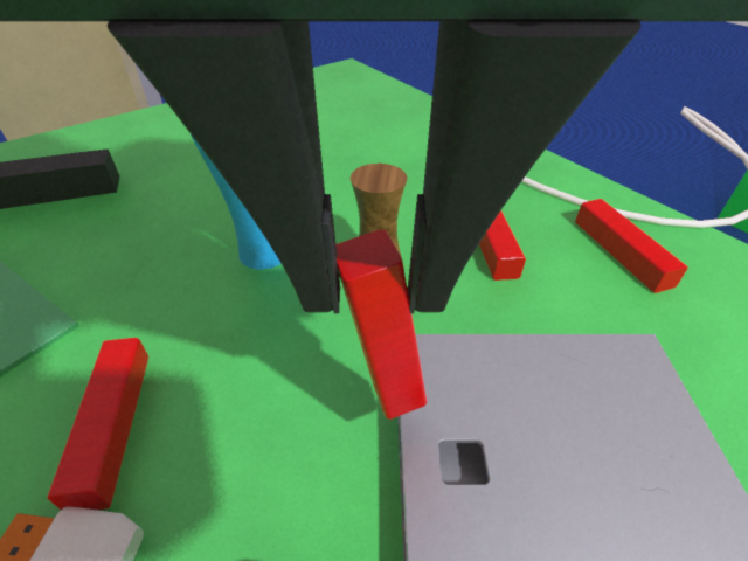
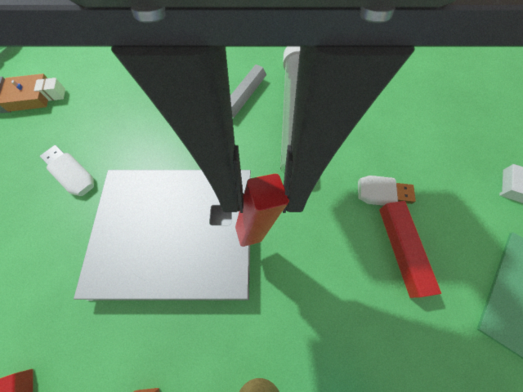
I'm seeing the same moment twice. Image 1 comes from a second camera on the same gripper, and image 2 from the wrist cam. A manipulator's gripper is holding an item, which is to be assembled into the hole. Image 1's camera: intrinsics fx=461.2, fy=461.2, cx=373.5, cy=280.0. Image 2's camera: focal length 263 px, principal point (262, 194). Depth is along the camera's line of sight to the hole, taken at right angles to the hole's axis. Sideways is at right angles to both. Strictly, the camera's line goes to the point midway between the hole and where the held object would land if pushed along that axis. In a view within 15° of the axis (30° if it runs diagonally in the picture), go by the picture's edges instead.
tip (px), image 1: (400, 394)
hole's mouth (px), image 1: (463, 461)
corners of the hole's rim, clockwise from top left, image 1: (437, 439), (482, 439), (490, 484), (442, 484)
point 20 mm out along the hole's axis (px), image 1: (473, 423)
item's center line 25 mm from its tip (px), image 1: (386, 339)
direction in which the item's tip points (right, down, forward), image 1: [0.17, 0.71, 0.68]
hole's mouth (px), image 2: (220, 214)
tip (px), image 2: (248, 233)
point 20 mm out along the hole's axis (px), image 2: (215, 202)
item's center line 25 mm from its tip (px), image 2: (255, 217)
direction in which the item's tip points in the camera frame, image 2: [-0.17, 0.41, 0.90]
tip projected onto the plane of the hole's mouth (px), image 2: (249, 238)
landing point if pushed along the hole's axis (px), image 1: (398, 415)

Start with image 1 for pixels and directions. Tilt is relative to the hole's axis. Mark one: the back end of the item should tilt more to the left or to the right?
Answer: right

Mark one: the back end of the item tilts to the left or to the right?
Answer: left

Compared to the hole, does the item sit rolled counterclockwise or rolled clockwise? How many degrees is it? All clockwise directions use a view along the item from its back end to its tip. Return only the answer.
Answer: 17° counterclockwise

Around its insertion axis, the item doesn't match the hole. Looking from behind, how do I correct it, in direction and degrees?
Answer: Clockwise by 17°

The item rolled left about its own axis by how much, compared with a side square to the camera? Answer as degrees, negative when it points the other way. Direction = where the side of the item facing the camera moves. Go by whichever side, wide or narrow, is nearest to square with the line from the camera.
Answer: -8

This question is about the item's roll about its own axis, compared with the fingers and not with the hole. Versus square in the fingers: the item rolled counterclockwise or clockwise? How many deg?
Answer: 18° counterclockwise

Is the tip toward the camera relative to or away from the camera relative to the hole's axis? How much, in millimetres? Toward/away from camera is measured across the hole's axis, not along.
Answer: 10 mm away

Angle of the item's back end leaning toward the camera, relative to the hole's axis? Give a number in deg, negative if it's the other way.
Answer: 3

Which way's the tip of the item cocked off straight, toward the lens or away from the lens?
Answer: Away
